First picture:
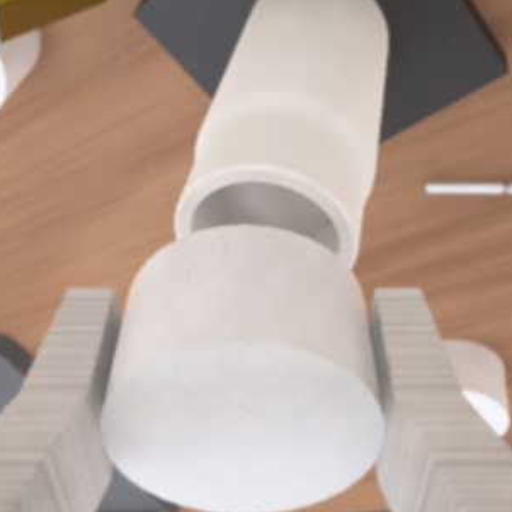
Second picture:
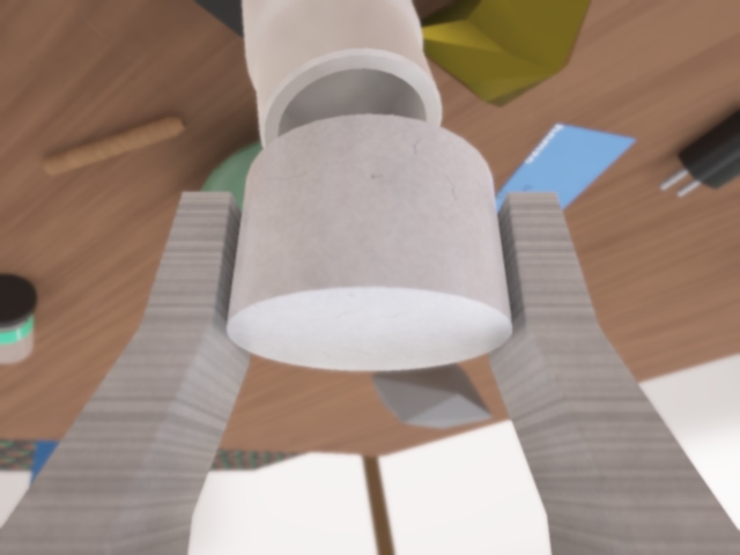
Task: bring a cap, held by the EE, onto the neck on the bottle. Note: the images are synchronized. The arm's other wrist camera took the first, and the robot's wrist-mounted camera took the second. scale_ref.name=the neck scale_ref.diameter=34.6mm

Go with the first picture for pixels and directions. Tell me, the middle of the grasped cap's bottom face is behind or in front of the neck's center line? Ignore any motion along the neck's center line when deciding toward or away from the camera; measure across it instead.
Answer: Behind
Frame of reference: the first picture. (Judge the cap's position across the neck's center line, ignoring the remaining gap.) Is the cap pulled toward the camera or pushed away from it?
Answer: pushed
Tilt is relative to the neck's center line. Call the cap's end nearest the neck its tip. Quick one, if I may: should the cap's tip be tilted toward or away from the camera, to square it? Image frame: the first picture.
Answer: Toward
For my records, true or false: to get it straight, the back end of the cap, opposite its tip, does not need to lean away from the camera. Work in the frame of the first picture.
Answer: False
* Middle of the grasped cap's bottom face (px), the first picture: (246, 318)
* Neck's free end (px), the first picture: (264, 241)
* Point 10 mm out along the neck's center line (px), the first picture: (254, 280)
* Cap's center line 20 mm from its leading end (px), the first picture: (243, 414)
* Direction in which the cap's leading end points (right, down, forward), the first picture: [0.00, -0.64, 0.77]
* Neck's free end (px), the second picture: (353, 135)
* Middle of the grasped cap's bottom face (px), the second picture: (369, 199)
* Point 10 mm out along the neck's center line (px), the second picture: (362, 174)
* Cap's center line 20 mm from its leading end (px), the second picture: (369, 312)
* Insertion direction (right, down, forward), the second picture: [-0.18, -0.85, 0.50]
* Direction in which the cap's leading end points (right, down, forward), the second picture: [0.00, -0.91, 0.42]
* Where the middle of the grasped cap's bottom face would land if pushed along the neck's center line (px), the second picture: (353, 128)
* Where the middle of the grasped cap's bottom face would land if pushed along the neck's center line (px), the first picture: (264, 248)
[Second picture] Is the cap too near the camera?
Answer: Yes
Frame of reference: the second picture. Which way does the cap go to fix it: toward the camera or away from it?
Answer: Away from the camera, 1.7 mm.
